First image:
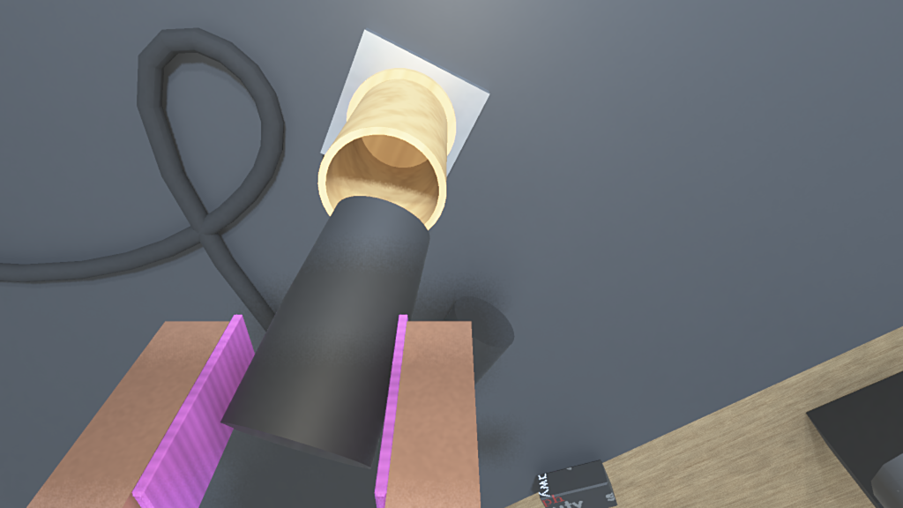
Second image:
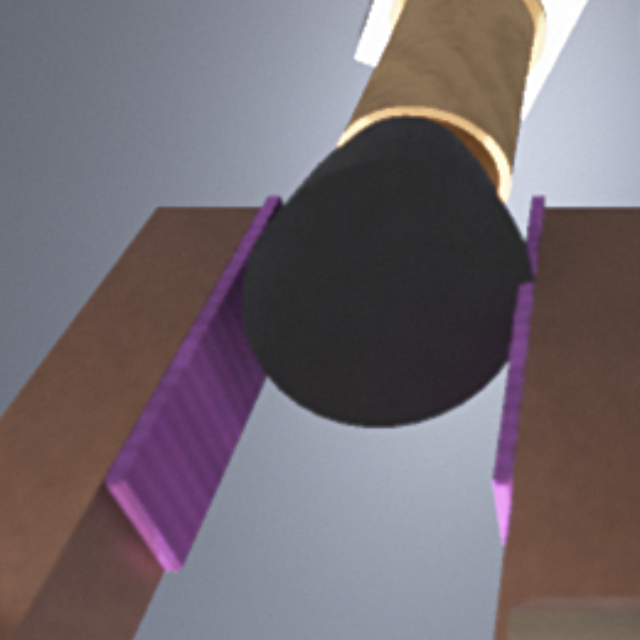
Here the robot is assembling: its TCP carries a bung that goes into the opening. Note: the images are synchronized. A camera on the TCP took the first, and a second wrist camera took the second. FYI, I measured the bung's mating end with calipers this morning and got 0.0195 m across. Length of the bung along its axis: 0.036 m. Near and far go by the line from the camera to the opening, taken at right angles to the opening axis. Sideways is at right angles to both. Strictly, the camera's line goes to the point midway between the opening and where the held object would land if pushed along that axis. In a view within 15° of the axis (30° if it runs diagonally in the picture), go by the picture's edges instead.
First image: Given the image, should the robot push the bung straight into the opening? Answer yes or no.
No. Tilt the bung's back end 5° to the right and 31° toward the viewer, pivoting on its leading end. Shift the bung 1.7 mm to the left and 3.8 mm toward the viewer. Then guide it straight in.
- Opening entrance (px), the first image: (382, 189)
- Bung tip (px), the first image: (382, 226)
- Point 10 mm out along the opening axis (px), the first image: (374, 215)
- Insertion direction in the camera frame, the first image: [0.00, -0.53, 0.85]
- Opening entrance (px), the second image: (423, 176)
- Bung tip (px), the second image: (404, 184)
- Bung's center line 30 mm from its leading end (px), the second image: (396, 268)
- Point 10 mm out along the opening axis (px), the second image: (406, 232)
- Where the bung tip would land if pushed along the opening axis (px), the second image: (415, 151)
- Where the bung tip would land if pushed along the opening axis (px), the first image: (386, 210)
